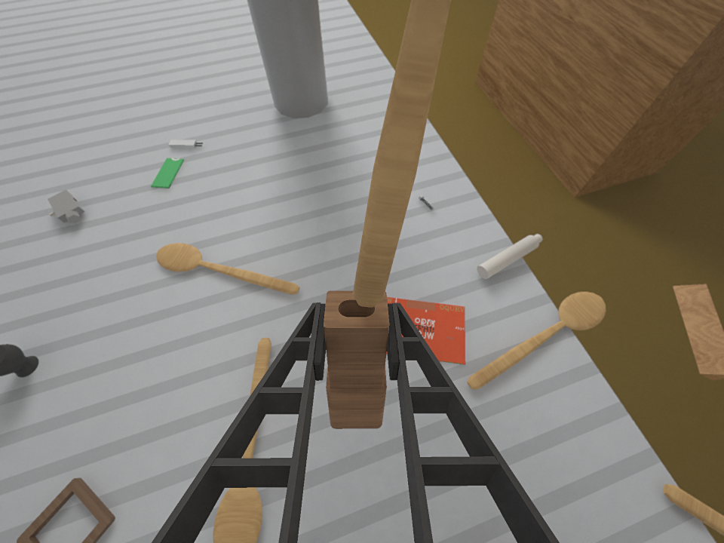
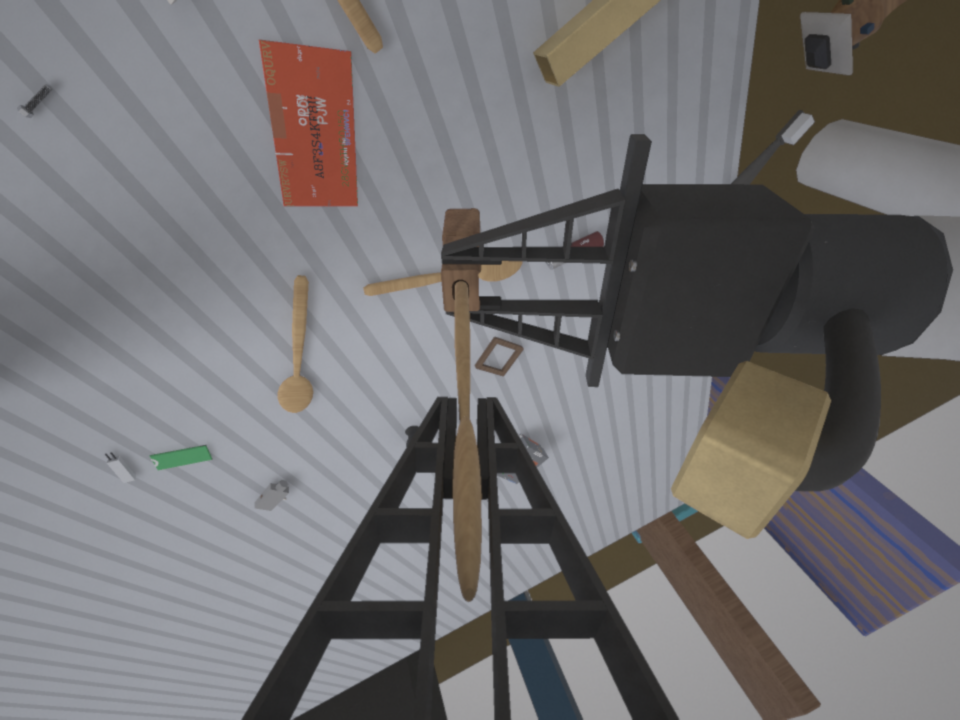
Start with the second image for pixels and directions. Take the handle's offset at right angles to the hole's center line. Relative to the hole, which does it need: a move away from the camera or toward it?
away
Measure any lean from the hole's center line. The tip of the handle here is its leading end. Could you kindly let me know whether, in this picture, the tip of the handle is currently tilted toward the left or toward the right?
The tip is tilted toward the left.
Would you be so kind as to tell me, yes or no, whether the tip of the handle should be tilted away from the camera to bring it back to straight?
No
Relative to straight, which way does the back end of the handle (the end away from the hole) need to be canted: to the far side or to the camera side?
Far side
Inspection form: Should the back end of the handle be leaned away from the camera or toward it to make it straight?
The back end should be leaned 7° away from the camera.
